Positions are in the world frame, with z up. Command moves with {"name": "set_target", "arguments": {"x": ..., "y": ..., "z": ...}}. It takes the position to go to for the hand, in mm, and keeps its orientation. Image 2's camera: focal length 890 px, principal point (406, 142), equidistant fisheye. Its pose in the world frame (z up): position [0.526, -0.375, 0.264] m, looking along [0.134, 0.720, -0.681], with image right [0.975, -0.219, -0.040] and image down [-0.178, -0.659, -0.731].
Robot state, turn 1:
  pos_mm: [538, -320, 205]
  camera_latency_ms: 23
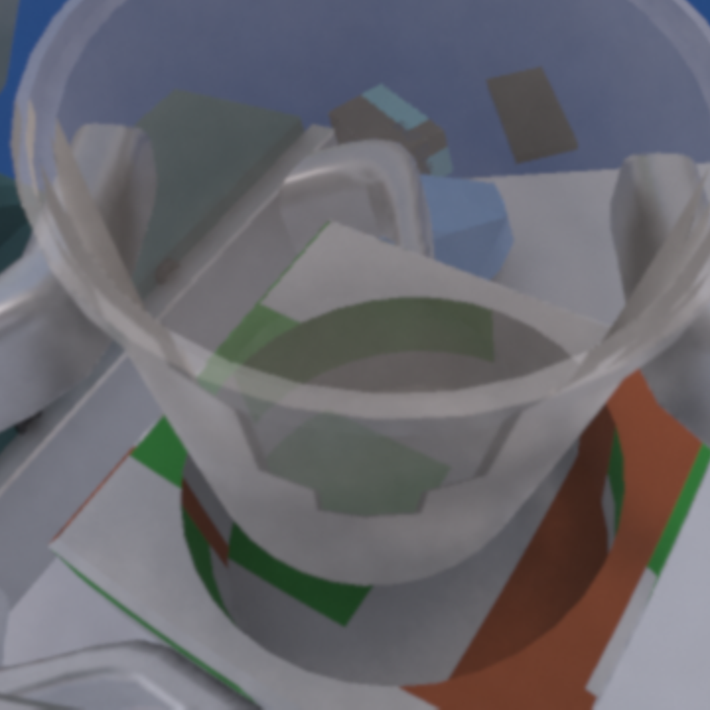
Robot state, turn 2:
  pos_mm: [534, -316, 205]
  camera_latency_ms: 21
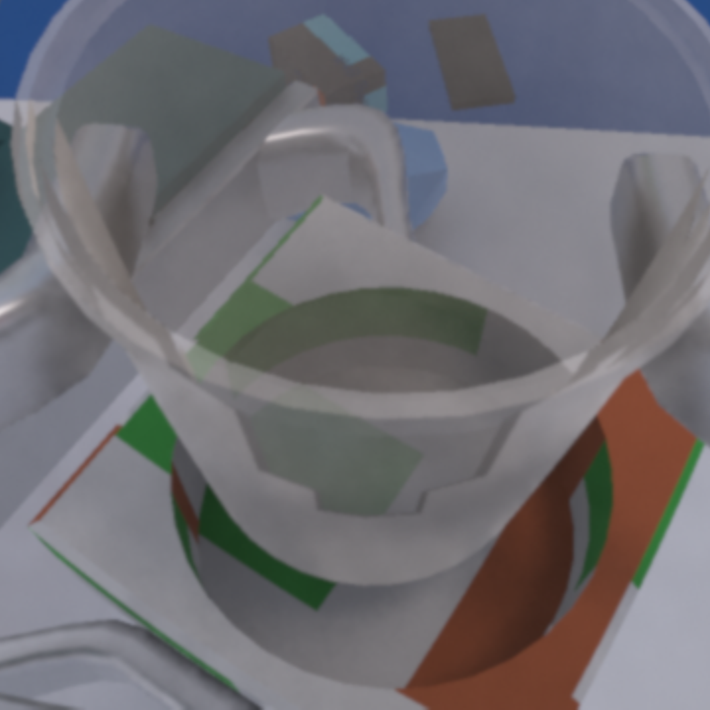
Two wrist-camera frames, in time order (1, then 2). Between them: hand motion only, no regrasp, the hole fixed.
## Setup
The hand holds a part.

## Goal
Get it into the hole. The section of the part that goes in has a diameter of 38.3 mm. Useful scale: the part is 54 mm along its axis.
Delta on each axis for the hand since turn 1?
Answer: [-4, 4, 0]
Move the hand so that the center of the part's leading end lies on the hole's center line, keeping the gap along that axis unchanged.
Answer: {"name": "set_target", "arguments": {"x": 536, "y": -320, "z": 205}}
